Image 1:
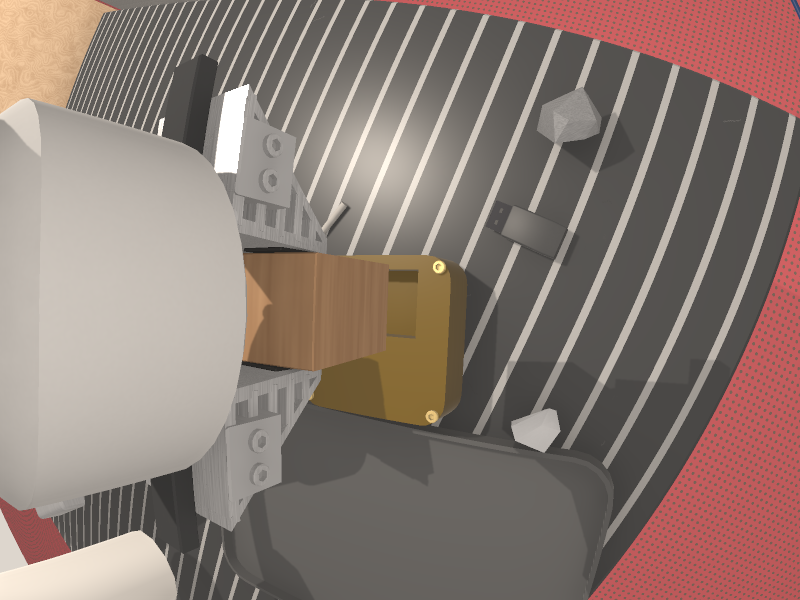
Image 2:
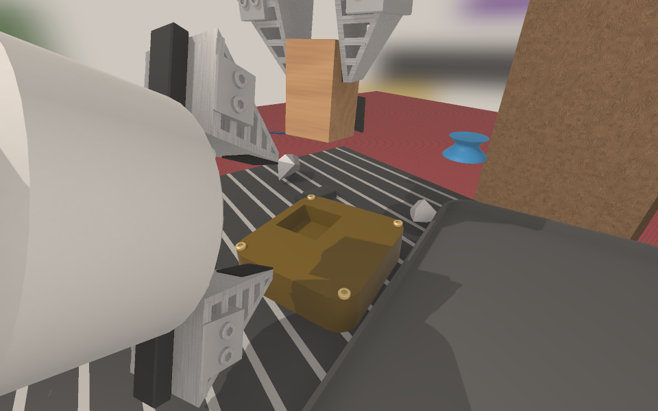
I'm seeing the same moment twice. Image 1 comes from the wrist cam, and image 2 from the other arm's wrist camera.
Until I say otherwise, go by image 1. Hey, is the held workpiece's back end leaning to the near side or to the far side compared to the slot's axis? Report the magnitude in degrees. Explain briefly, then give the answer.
If it were straight, the held workpiece would be seen about 33° from end-on
It's seen about 27° from end-on
Its back end leans 33 - 27 = 6° to the near side, so its tip points to the far side
Answer: near side, 6°
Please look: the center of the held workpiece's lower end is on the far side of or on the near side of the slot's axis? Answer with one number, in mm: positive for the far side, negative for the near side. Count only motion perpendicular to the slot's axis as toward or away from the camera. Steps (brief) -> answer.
Image 1: tip at [349, 305], slot at [386, 302]
Image 2: tip at [320, 135], slot at [309, 220]
Let g be the gap along the axis, d the offset away from image 1's camera, and s the offset downward in image 1
s ≈ 1.2 mm
In image 1 it looks 13.4 mm out along the axis: 0.47 g + 0.88 d = 13.4
In image 2 it looks 51.6 mm out along the axis: 0.84 g - 0.45 d - 0.3 s = 51.6
Solving: g = 54.4 mm, d = -13.8 mm
Answer: -13.8
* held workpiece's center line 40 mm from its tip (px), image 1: [286, 308]
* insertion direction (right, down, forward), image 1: [0.44, 0.01, 0.90]
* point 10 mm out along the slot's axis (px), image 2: [309, 207]
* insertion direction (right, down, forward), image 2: [0.01, 0.86, 0.50]
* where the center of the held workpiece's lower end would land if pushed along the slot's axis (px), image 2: [321, 211]
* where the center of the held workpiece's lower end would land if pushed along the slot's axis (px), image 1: [412, 305]
